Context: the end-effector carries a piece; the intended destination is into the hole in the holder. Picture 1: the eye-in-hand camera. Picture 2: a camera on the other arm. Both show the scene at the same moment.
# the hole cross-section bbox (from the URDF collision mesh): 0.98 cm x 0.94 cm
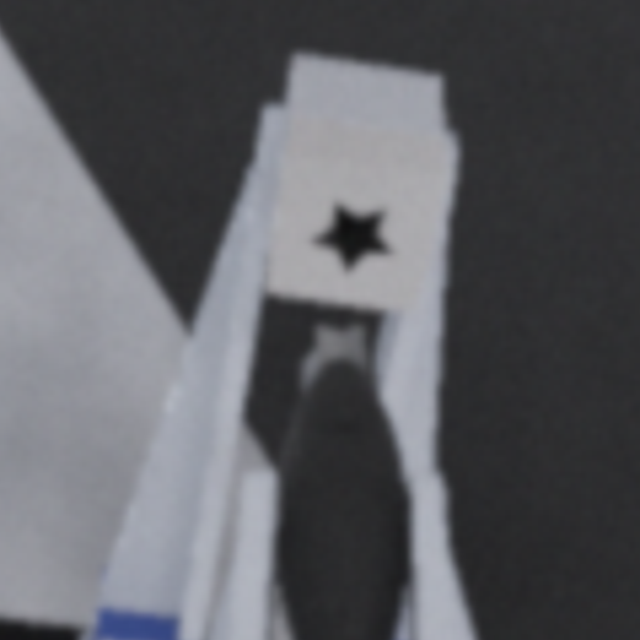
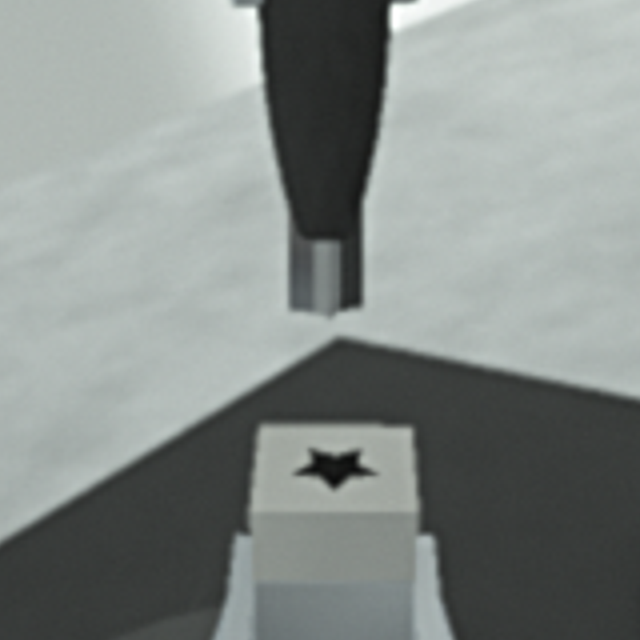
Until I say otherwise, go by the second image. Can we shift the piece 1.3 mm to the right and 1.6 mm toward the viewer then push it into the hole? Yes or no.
No. That move goes the wrong way. Tilt the piece's tail end 5° toward the viewer, pivoting on its leading end. Roll it 9° clockwise, as seen from its tail end. Move the piece 1.3 mm to the right and 1.6 mm away from the viewer. Then guide it straight in.
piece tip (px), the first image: (340, 350)
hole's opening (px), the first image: (354, 236)
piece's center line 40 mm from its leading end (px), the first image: (343, 571)
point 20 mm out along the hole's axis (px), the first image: (354, 332)
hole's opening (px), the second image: (335, 467)
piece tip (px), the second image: (324, 307)
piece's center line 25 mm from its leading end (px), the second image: (324, 71)
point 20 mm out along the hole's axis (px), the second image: (335, 315)
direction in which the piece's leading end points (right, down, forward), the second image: [-0.02, 0.88, 0.48]
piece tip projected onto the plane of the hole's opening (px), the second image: (324, 474)
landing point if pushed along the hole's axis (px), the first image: (342, 246)
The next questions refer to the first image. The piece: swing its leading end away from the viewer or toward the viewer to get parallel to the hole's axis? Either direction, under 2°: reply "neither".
toward
